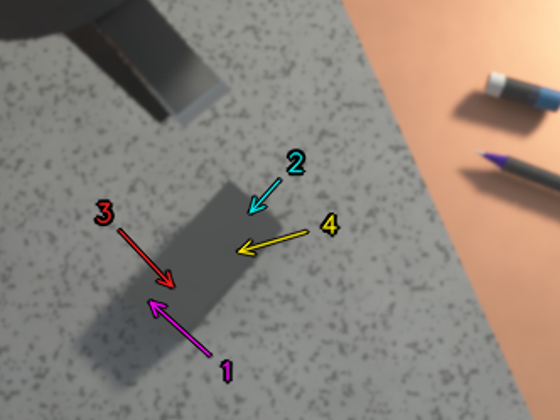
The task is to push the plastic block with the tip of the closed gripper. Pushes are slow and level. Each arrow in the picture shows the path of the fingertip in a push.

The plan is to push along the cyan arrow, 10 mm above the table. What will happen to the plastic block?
It slides along with almost no turn.
